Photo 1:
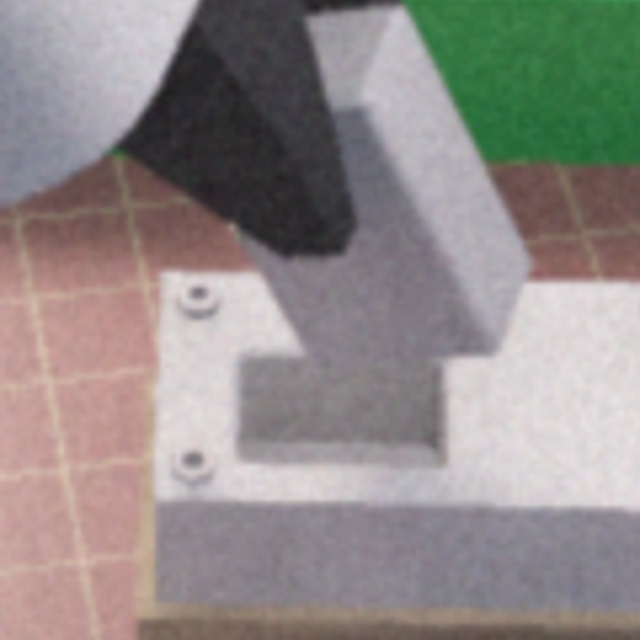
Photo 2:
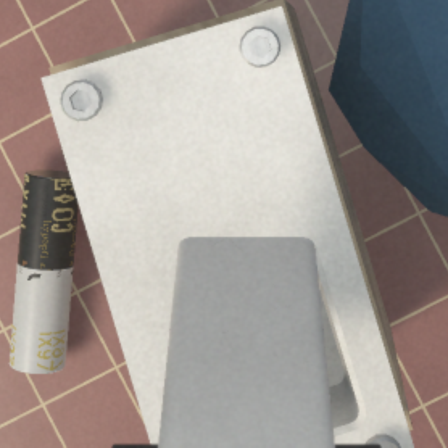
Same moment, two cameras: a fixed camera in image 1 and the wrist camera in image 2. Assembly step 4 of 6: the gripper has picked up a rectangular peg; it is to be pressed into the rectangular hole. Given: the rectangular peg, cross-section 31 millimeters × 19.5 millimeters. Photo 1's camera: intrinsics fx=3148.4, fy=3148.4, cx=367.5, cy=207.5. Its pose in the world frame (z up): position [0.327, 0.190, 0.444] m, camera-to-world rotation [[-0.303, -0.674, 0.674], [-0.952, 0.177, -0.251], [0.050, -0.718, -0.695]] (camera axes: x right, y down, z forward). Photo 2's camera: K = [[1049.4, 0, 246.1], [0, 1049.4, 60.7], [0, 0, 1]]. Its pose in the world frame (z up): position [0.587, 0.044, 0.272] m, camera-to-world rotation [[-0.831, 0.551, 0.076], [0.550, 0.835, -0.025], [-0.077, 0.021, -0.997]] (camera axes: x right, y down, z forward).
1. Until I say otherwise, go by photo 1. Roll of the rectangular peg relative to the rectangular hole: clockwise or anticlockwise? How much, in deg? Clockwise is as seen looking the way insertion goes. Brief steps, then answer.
Across its tip, its midline runs from (335, 322) to (512, 311)
Matched to the rectangular hole, that would run from (330, 342) to (515, 290)
So it's rolled about 16° clockwise
Final answer: 16° clockwise
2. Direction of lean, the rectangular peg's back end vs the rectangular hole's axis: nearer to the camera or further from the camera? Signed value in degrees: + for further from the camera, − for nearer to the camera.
7
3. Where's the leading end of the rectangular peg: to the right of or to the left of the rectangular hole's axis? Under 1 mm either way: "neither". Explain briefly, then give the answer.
Tip at (422, 316), rectangular hole at (342, 408)
Gap along the axis ≈ 18.7 mm
Pushed straight in, it lands at (414, 394)
Its miss has a component of 70.5 px to the right
Scale that way ≈ 6.75 px/mm
Offset = 70.5 / 6.75 = 10.4 mm
Final answer: Right
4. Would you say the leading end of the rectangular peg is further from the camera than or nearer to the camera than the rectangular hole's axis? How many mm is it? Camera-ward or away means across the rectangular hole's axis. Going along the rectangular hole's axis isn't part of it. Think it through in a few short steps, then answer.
Photo 1: tip at (422, 316), rectangular hole at (342, 408)
Photo 2: tip at (246, 318), rectangular hole at (279, 348)
Let g be the gap along the axis, d the offset away from photo 1's camera, and s the offset to the right in photo 1
s ≈ 10.4 mm
In photo 1 it looks 14.0 mm out along the axis: 0.59 g + 0.8 d - 0.02 s = 14.0
In photo 2 it looks -3.9 mm across the axis (right is positive): -1.0 d - 0.01 s = -3.9
Solving: g = 18.9 mm, d = 3.8 mm
Final answer: 3.8 mm further
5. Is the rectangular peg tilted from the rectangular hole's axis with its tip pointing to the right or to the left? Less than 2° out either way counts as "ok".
Right
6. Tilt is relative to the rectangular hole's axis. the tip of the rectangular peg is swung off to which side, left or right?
right
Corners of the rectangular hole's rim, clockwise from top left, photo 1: (237, 352), (446, 357), (449, 465), (235, 460)
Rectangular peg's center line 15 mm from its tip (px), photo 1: (383, 245)
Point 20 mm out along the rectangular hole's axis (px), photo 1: (348, 325)
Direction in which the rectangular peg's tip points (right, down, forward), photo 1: [0.38, 0.70, 0.61]
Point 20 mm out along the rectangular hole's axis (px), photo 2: (286, 385)
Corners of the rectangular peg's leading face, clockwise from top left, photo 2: (186, 238), (306, 238), (302, 392), (191, 392)
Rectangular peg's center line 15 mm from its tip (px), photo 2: (246, 391)
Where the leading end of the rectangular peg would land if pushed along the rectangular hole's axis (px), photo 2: (244, 291)
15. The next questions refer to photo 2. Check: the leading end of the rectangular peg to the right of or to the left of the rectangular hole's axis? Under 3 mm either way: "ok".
Left
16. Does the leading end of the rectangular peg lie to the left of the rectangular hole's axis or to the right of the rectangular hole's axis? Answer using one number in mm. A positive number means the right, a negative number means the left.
-5.8
